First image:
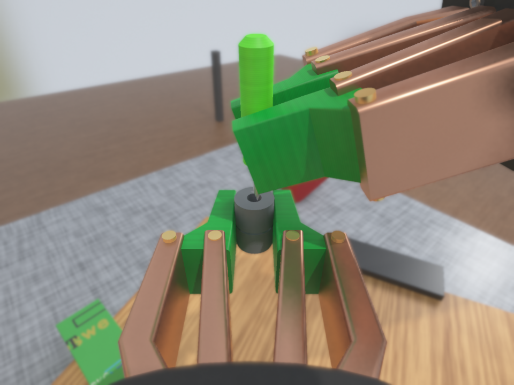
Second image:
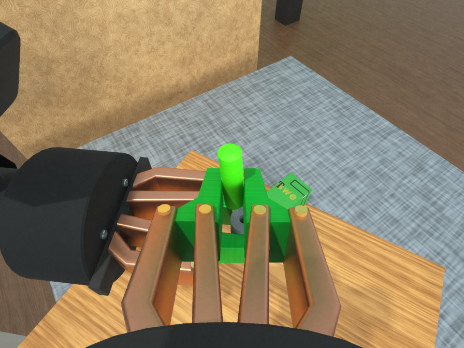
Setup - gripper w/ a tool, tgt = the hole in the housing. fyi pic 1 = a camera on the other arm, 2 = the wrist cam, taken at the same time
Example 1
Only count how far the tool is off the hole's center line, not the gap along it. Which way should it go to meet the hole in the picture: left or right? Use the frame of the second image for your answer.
Right

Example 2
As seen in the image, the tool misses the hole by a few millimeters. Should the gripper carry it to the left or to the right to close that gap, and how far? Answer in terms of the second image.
To the right, 4.8 mm

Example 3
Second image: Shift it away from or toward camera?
Away

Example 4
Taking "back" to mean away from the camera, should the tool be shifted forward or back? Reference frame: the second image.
back

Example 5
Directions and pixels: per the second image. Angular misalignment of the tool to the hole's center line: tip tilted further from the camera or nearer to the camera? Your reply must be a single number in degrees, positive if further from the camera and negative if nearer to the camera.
-1

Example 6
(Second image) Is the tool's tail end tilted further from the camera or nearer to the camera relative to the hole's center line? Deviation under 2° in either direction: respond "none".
none

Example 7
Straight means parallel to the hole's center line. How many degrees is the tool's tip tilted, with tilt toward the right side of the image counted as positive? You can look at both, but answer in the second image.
3°

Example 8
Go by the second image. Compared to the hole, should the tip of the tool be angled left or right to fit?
Left.

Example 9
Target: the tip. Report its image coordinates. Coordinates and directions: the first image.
(257, 199)

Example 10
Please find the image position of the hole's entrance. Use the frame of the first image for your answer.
(254, 197)

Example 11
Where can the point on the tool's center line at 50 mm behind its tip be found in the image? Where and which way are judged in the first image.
(256, 57)

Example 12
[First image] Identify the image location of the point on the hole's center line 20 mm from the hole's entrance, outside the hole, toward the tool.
(253, 151)

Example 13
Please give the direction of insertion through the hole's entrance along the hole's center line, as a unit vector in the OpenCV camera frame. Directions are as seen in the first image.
[0.00, 0.82, 0.57]

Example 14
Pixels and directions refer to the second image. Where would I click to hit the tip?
(235, 218)

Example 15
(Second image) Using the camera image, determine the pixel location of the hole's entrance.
(244, 218)

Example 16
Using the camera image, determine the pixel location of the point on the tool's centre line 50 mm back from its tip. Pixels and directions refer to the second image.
(230, 158)

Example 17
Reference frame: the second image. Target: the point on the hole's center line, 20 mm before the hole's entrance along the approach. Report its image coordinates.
(245, 200)

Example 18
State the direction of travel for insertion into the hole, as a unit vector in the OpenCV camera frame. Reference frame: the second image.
[0.01, 0.60, 0.80]

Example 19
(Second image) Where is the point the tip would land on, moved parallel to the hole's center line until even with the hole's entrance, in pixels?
(235, 220)

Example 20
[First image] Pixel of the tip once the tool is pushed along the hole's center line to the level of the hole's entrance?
(257, 205)
